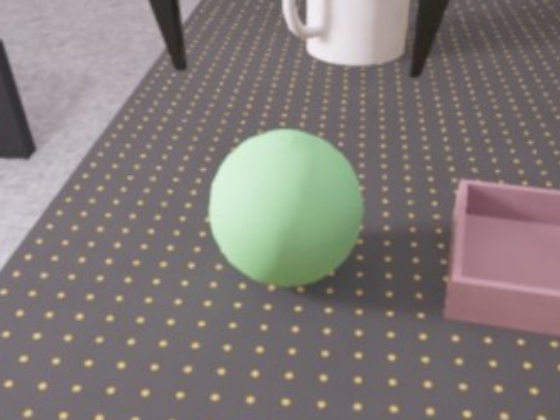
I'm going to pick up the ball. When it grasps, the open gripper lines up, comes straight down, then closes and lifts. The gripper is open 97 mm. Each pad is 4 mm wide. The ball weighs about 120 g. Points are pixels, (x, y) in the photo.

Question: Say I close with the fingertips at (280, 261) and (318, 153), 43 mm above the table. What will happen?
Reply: It's held firmly, and lifts cleanly.
